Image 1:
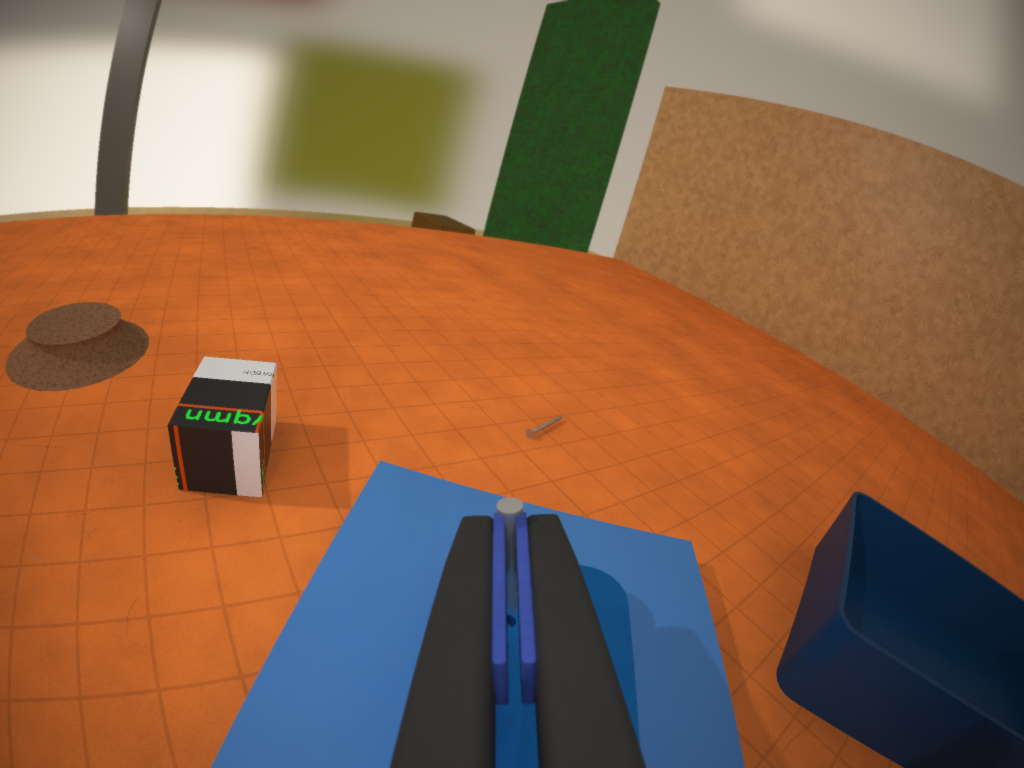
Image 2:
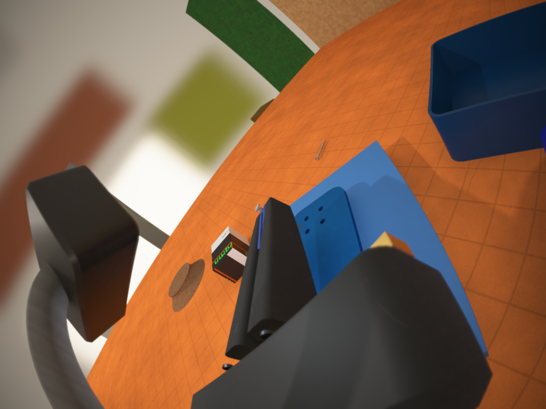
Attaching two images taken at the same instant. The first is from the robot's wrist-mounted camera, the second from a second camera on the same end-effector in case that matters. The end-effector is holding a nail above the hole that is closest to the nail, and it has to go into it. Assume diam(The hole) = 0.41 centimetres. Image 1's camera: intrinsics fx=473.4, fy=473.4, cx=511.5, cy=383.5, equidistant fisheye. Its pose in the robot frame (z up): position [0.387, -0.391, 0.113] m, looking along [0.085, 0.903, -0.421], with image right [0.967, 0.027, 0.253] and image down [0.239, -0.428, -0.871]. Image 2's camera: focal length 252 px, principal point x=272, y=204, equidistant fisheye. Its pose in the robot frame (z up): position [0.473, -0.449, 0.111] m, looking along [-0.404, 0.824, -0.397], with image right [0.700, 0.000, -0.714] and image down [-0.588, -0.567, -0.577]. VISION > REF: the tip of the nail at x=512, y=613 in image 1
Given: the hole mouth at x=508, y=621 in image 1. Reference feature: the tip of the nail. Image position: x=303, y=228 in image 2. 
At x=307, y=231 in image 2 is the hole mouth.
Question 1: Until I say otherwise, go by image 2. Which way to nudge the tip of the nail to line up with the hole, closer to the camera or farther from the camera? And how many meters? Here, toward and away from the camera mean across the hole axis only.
0.0008 m farther
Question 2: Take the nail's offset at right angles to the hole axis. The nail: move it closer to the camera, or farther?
Farther
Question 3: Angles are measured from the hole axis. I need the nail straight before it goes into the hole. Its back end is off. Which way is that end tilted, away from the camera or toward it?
Away from the camera.
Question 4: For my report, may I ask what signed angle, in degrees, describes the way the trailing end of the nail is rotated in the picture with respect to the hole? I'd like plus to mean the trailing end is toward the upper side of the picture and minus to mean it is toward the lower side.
-13°
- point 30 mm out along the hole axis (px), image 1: x=543, y=541
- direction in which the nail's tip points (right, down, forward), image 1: [0.02, 0.91, 0.40]
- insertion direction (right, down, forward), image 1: [-0.25, 0.87, 0.42]
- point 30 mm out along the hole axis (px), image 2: x=276, y=206
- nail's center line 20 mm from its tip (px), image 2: x=277, y=216
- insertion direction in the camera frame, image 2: [0.71, 0.58, 0.40]
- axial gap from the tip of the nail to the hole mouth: 0.0046 m
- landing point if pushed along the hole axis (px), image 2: x=307, y=232
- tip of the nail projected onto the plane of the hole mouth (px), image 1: x=508, y=623
